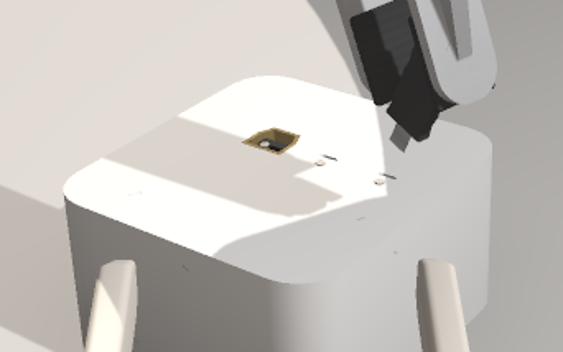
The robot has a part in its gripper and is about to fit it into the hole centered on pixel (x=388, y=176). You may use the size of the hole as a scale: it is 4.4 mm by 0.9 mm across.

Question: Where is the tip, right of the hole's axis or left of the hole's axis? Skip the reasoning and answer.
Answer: right
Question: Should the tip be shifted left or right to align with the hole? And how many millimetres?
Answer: 1.9 mm left
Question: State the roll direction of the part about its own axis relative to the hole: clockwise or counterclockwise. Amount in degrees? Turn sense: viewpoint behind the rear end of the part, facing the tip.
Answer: Can't tell exactly from this view: probably between 40 degrees clockwise and 5 degrees clockwise. A closer look or another angle would help.
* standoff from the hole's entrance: 15.2 mm
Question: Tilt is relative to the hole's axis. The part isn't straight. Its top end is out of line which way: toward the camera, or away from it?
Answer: toward
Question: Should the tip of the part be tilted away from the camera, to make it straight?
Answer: No
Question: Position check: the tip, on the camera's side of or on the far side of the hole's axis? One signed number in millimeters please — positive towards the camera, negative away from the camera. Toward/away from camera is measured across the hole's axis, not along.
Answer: 15.7
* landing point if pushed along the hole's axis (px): (397, 215)
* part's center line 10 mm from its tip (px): (414, 107)
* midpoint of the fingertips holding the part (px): (433, 97)
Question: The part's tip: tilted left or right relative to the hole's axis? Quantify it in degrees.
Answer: 18 degrees left
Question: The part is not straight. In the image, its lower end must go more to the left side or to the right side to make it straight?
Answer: right
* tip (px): (397, 145)
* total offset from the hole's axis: 15.8 mm
